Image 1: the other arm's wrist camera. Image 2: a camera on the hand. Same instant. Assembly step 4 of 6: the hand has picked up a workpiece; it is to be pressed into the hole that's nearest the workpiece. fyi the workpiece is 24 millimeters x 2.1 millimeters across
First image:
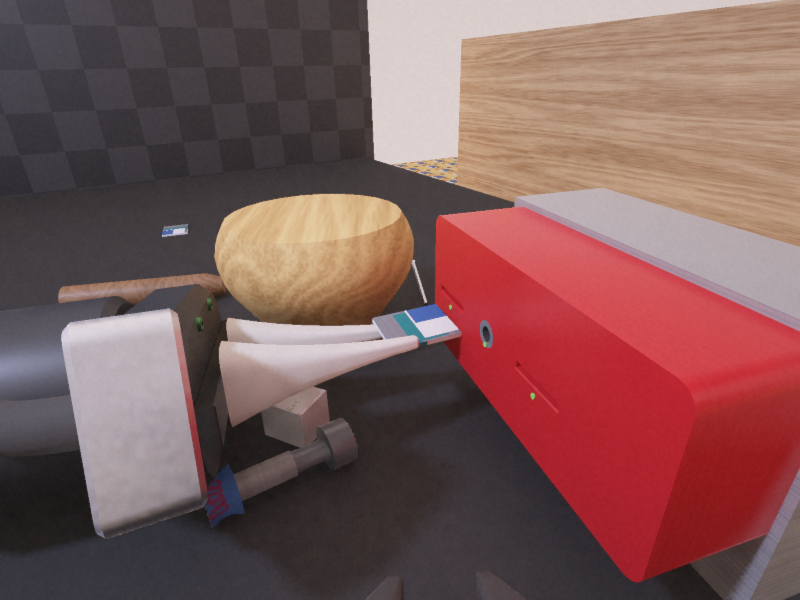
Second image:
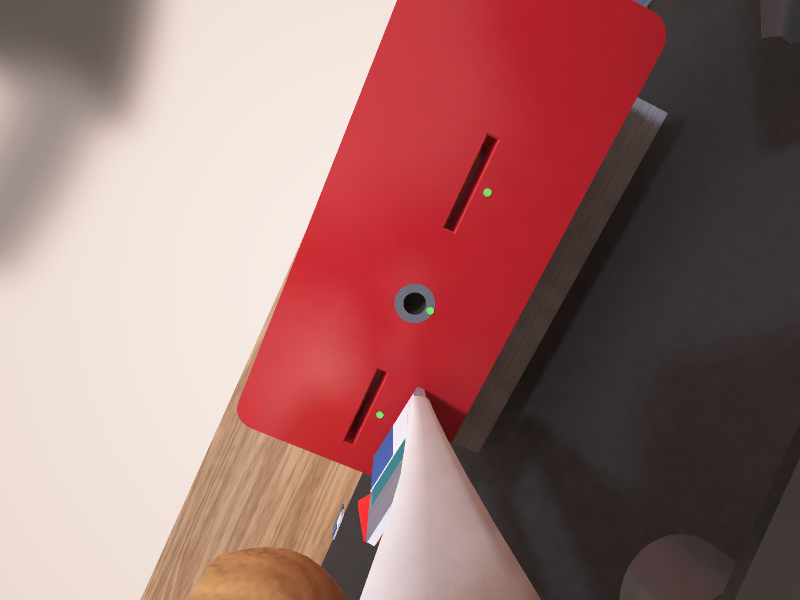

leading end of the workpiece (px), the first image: (448, 319)
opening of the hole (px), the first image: (451, 297)
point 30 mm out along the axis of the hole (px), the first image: (386, 308)
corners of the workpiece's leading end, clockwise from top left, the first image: (436, 303), (461, 332), (461, 336), (435, 307)
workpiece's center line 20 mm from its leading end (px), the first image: (407, 328)
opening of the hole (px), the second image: (365, 408)
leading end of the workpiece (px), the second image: (398, 423)
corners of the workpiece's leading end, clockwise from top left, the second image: (417, 385), (424, 389), (380, 459), (373, 456)
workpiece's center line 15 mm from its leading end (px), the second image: (399, 451)
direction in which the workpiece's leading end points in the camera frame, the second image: [-0.04, -0.11, 0.99]
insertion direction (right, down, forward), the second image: [0.00, -0.21, 0.98]
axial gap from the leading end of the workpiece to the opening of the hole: 1 mm
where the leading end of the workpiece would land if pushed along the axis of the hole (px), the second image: (398, 420)
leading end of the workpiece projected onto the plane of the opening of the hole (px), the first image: (451, 318)

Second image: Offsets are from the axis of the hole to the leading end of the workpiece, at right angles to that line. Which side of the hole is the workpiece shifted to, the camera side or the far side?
The far side, 2 mm.

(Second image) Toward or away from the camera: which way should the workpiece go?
Toward the camera

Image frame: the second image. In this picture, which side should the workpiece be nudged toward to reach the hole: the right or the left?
It should be nudged toward the left.

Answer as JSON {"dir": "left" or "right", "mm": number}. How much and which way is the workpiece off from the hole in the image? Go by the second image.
{"dir": "right", "mm": 10}

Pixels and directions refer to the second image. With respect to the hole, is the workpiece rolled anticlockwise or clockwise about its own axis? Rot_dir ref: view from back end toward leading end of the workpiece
clockwise

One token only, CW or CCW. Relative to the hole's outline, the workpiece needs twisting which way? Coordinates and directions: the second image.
CCW

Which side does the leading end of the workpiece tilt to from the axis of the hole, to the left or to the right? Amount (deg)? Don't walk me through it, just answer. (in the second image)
1.7 deg left

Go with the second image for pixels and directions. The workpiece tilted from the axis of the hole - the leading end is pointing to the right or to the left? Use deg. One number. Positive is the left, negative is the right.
+1.7

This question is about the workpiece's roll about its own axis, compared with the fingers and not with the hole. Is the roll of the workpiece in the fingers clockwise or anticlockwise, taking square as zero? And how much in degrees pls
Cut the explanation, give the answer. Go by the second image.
20.9 deg clockwise

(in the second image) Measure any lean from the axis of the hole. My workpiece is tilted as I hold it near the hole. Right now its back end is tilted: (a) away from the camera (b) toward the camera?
b

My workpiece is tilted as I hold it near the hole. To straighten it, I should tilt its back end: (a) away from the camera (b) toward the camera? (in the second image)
a

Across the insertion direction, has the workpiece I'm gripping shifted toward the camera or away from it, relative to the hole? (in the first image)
It has shifted away from the camera.

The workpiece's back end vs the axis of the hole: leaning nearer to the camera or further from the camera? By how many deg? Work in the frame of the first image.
5.6 deg nearer
